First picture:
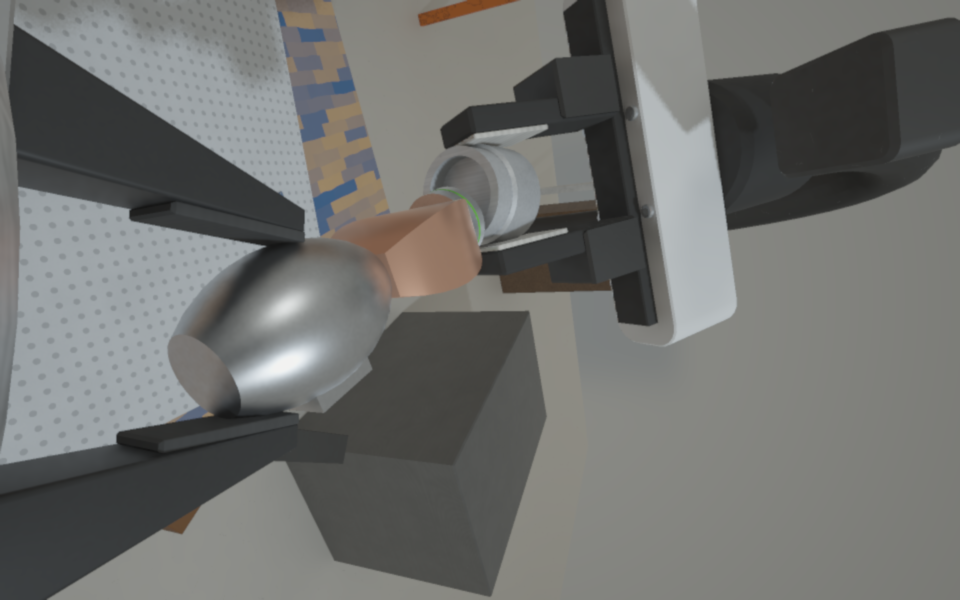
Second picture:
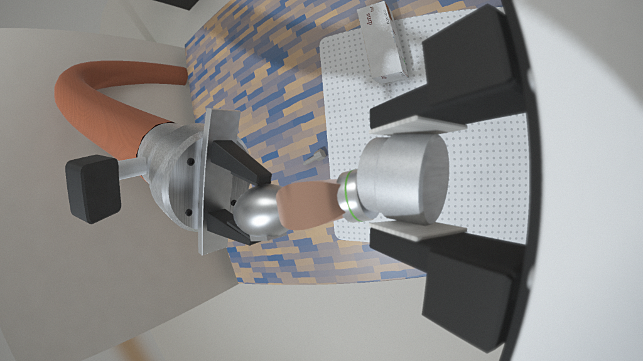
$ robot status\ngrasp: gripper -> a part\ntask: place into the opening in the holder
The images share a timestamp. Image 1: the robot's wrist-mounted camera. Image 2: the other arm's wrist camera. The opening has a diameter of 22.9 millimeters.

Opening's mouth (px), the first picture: (458, 195)
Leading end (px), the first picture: (453, 221)
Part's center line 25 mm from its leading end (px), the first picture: (408, 250)
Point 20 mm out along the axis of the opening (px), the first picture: (413, 193)
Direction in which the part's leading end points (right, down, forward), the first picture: [0.42, -0.43, 0.80]
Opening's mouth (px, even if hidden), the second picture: (378, 174)
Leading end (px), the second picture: (369, 193)
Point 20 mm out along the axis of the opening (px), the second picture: (337, 170)
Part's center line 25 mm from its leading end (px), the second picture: (320, 202)
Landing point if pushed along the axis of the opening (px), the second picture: (377, 194)
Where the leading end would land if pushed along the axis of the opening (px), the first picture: (460, 221)
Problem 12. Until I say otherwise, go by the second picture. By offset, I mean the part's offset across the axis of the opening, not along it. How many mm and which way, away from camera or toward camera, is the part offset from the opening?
2 mm away from the camera.
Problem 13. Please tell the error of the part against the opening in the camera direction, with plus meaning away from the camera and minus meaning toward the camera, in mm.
+2 mm
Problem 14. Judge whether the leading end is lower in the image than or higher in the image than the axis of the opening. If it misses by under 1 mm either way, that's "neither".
Lower
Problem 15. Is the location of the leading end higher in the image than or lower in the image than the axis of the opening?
Lower
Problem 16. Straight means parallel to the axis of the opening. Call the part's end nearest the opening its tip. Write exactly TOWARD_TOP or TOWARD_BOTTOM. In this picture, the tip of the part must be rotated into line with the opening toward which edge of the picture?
TOWARD_BOTTOM
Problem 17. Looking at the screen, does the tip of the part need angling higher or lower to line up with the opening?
Lower
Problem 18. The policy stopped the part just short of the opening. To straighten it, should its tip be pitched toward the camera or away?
Its tip should be pitched toward the camera.
